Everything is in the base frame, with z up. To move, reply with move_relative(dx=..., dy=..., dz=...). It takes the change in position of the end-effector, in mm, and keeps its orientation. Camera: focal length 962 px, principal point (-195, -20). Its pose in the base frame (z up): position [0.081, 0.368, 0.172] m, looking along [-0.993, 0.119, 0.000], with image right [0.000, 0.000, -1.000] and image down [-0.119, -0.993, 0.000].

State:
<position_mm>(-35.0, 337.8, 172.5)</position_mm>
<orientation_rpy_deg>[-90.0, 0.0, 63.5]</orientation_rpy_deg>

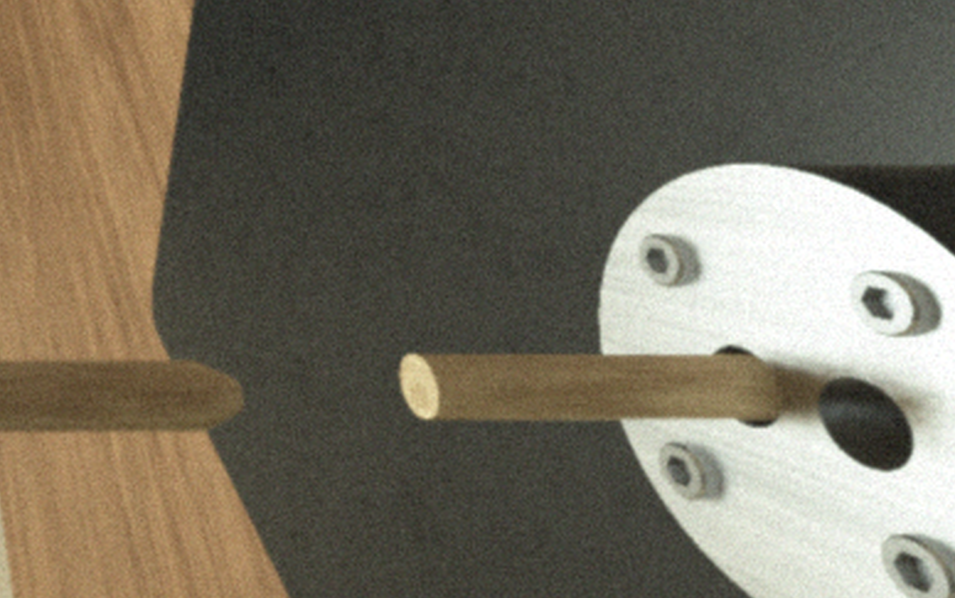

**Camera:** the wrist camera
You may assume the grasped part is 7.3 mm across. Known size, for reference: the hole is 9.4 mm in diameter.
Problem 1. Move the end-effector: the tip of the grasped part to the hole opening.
move_relative(dx=1.8, dy=-2.4, dz=-66.9)
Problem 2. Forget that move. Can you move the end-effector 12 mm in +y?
move_relative(dx=0.0, dy=12.0, dz=0.0)
